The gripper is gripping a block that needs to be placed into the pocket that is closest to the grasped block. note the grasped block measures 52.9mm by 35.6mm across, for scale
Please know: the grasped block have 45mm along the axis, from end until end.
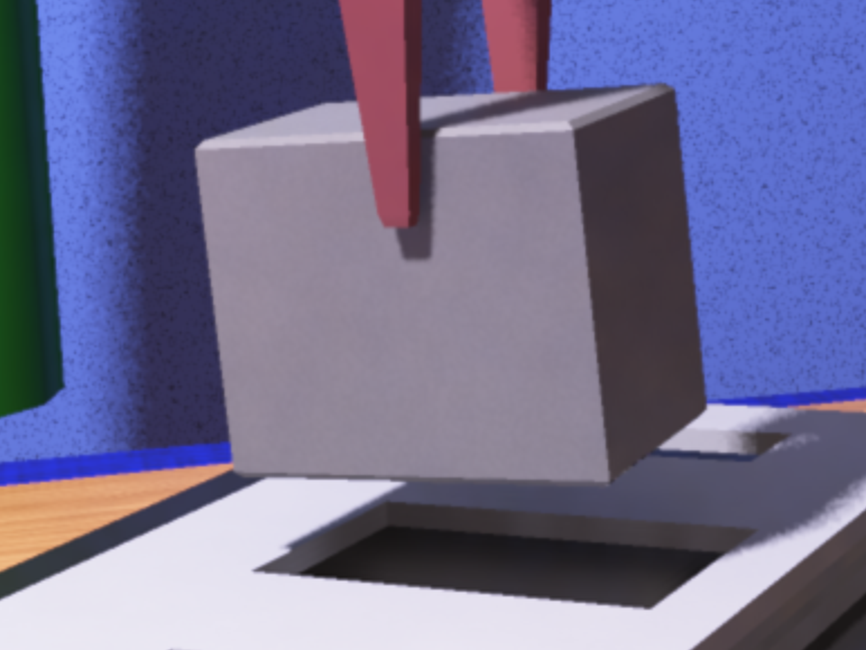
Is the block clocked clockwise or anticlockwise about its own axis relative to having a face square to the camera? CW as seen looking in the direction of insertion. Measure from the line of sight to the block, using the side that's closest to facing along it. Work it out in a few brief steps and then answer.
Across its leading end, its midline runs from [304, 444] to [654, 450]
Square to the camera, that would run from [282, 466] to [665, 428]
So it's rolled about 26° clockwise
So: Clockwise
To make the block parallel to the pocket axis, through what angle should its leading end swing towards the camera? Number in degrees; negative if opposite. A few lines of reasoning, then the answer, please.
Leading end at [472, 447]
30 mm back along its center line: [448, 225]
If it were straight, that would be at [459, 223]
The difference has a component of 0.7 px nearer to the camera
At about 1.01 px/mm, that's 0.7 / 1.01 = 0.7 mm
Its tail end leans asin(0.7 / 30) = 1° that way, so its leading end points further from the camera
So: 1
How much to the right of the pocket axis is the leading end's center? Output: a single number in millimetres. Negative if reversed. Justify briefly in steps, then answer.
Leading end at [472, 447], pocket at [506, 550]
Gap along the axis ≈ 12.8 mm
Pushed straight in, it lands at [478, 541]
Its miss has a component of 26.9 px to the left
Scale that way ≈ 7.6 px/mm
Offset = 26.9 / 7.6 = 3.5 mm
So: -3.5
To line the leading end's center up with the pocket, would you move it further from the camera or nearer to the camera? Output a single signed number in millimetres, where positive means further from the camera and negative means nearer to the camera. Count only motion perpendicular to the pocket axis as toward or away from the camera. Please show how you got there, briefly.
Leading end at [472, 447], pocket at [506, 550]
Gap along the axis ≈ 12.8 mm
Pushed straight in, it lands at [478, 541]
Its miss has a component of 10.0 px further from the camera
Scale that way ≈ 1.99 px/mm
Offset = 10.0 / 1.99 = 5.0 mm
So: -5.0
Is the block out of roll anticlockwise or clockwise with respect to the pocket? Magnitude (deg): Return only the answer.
1 deg anticlockwise
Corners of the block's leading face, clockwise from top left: [244, 477], [360, 413], [698, 417], [605, 487]
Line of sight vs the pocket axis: 75 deg
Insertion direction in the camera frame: [0.07, 0.99, 0.09]
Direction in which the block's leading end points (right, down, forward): [0.12, 0.99, 0.11]
